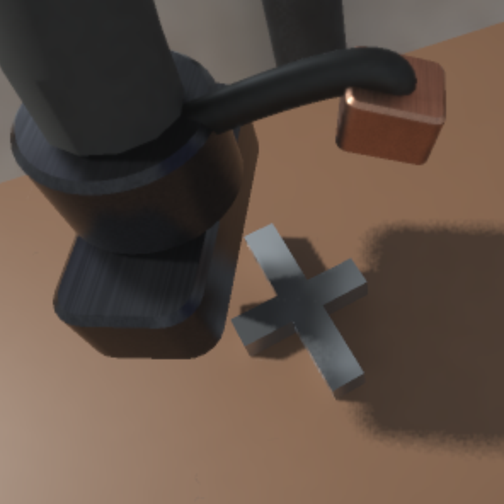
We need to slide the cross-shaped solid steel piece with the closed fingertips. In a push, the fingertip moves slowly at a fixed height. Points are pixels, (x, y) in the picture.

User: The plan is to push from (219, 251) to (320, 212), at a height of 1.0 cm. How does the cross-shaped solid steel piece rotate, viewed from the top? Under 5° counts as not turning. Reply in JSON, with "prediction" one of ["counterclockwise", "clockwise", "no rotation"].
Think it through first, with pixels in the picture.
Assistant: In the picture, it goes mostly right.
The center of mass is at (301, 306).
The push's line passes above the center of mass.
Pushing right, above the center of mass, turns it clockwise.
Answer: {"prediction": "clockwise"}
